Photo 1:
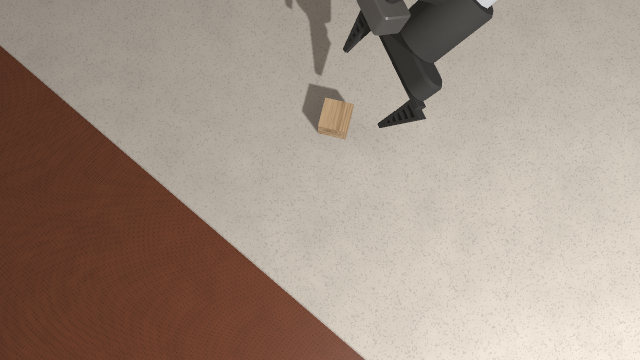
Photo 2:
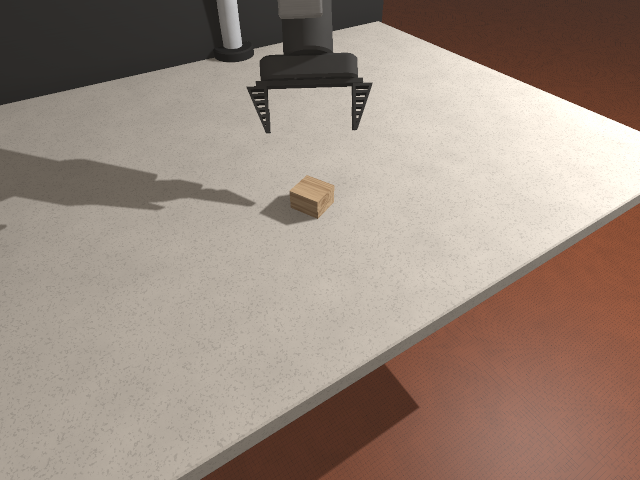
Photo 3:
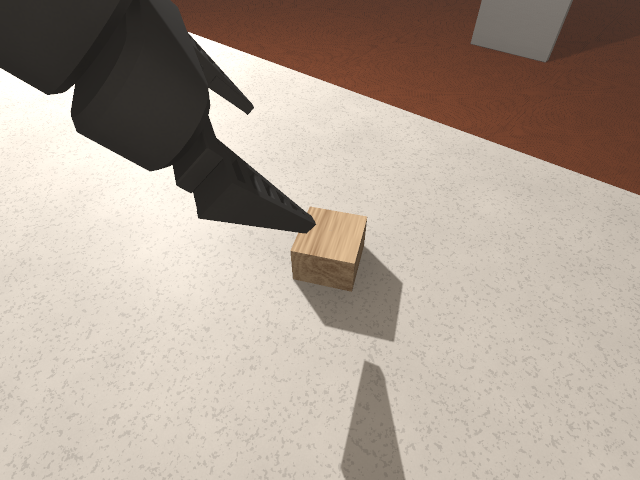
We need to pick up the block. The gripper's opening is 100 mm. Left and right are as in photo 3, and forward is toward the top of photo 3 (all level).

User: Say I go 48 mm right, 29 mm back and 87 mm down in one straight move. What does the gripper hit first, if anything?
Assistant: The block
